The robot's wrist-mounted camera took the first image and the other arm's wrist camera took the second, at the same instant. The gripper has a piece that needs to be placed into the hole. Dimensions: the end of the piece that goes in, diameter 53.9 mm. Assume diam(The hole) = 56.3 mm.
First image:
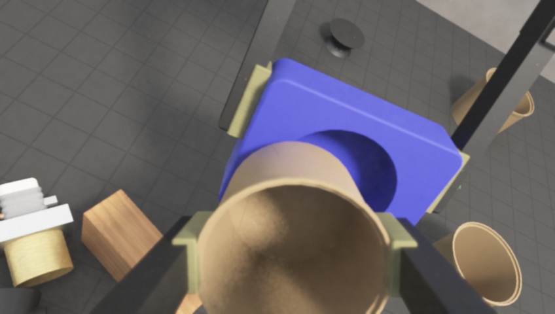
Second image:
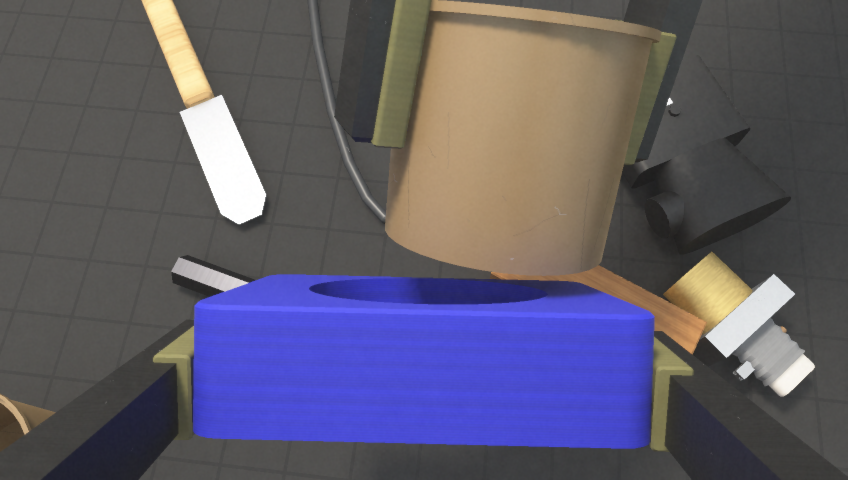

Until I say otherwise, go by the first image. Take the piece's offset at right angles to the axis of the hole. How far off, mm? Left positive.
18 mm

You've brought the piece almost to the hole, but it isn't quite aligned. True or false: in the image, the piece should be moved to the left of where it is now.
False

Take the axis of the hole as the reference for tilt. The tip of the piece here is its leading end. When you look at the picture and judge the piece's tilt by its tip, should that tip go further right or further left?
The tip should go further right.

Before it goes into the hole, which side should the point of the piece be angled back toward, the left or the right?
It should be angled back toward the right.

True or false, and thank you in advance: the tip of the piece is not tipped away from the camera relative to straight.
False

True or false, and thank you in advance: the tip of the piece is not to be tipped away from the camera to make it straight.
True

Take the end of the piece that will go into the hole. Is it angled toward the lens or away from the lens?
Away from the lens
